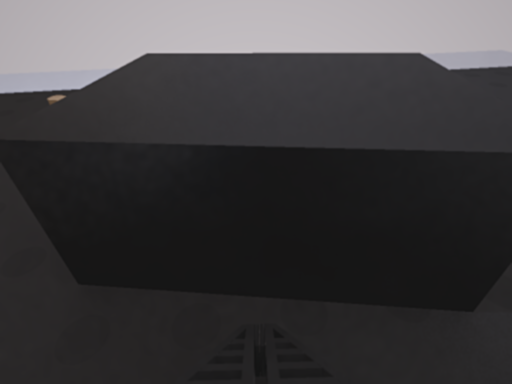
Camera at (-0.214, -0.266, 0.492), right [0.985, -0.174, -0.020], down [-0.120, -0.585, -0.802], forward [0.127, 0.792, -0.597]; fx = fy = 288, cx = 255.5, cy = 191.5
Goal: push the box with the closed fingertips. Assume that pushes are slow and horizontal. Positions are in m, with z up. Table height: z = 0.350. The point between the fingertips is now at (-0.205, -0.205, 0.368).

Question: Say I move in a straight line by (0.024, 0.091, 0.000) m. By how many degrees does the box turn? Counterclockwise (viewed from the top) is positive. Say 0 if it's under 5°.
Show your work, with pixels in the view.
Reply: The push goes from (259, 337) to (269, 200).
In the view, it goes mostly up.
The center of mass is at (272, 152). Projected to the push's height, it's at (271, 186).
The push's line passes through the center of mass.
Pushing up, through the center of mass, slides it with almost no turn.
Answer: 0

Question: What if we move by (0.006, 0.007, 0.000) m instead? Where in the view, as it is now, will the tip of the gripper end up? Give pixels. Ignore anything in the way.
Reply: (269, 320)
